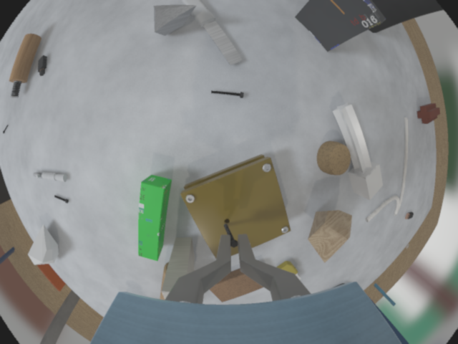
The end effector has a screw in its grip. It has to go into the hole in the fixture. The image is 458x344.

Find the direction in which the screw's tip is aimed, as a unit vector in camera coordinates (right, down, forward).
[-0.26, -0.24, 0.94]

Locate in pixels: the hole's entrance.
[227, 221]

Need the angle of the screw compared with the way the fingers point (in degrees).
13.1

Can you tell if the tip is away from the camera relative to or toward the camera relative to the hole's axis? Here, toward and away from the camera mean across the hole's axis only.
away

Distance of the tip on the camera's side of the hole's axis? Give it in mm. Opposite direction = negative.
-2.8

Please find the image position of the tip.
[225, 225]

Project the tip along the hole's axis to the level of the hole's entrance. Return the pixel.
[225, 225]

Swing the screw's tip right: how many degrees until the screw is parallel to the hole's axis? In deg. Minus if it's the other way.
7.4

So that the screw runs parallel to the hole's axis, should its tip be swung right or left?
right

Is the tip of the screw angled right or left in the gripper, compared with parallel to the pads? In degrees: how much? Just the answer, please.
13.1 degrees left

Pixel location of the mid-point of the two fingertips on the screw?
[234, 240]
